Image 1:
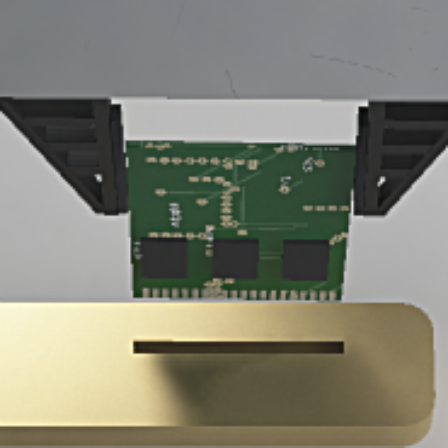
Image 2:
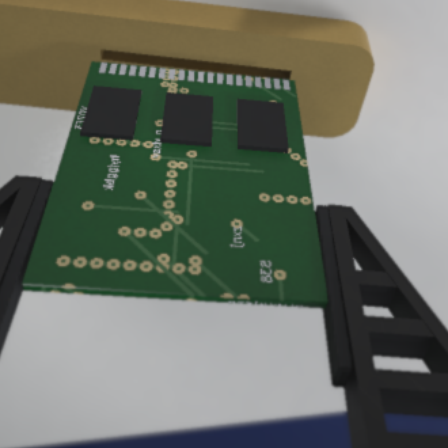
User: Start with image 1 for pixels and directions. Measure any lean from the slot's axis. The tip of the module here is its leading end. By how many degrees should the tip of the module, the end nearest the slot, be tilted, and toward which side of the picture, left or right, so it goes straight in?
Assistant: 1.8° to the right

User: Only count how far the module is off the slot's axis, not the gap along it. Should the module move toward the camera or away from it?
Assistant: toward

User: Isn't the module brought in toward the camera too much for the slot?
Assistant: No

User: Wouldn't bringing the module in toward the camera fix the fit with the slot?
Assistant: Yes

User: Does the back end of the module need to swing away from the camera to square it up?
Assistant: No
